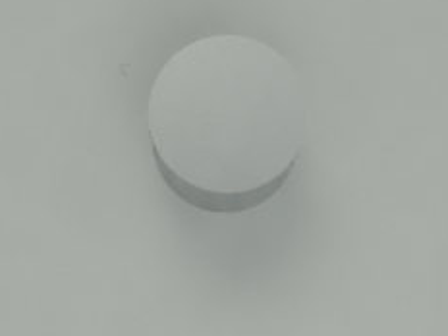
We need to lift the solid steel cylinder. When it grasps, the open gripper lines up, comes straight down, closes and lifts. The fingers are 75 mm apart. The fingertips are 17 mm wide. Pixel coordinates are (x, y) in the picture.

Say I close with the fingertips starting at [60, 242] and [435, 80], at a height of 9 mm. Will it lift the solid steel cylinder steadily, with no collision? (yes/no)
yes
